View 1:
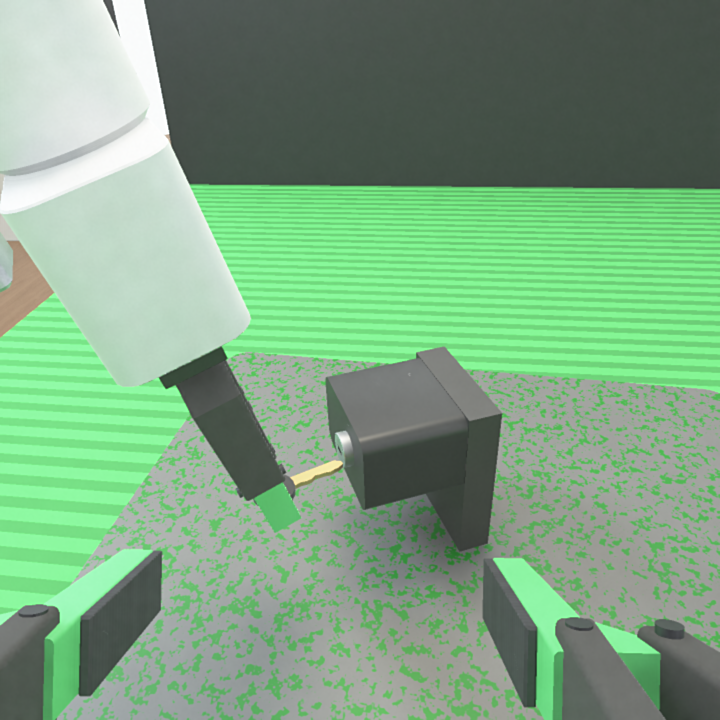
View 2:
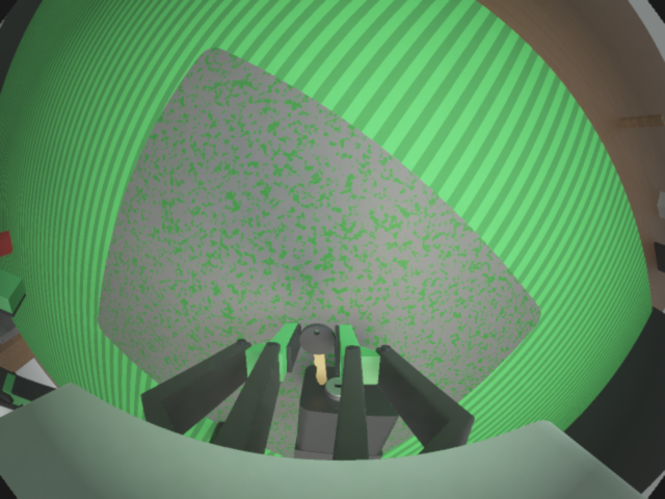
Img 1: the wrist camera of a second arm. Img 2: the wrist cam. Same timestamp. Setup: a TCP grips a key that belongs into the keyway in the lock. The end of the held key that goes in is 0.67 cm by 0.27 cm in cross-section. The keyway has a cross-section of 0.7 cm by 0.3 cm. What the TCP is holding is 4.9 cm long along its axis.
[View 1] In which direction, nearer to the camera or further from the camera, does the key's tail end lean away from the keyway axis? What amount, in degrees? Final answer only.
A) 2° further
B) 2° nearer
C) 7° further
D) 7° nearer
D
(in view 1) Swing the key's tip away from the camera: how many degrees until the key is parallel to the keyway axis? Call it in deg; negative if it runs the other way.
-7
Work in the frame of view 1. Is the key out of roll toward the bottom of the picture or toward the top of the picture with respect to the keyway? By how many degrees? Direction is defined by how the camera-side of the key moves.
Can't tell exactly from this view: probably between 18° up and 13° down. I'd look again from closer, or from another side.
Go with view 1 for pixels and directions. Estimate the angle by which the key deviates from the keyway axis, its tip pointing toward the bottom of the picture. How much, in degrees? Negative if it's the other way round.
-7
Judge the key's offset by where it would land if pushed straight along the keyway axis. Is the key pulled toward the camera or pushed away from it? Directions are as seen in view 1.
pulled
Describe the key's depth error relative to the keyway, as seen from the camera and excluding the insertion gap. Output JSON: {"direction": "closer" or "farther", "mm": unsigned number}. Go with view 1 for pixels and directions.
{"direction": "closer", "mm": 10.0}
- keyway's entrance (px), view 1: x=339, y=450
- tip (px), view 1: x=342, y=464
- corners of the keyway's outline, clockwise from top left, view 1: x=337, y=444, x=341, y=452, x=341, y=456, x=338, y=448
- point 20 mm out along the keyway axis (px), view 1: x=303, y=458
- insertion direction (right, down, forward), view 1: [0.95, -0.19, 0.24]
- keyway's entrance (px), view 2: x=339, y=386
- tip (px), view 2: x=322, y=383
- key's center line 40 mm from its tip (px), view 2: x=317, y=336
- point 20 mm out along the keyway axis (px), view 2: x=343, y=365
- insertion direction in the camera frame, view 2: [-0.13, 0.96, 0.25]
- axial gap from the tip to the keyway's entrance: 2.3 mm
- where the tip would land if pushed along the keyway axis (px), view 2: x=321, y=385
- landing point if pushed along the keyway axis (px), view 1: x=346, y=463
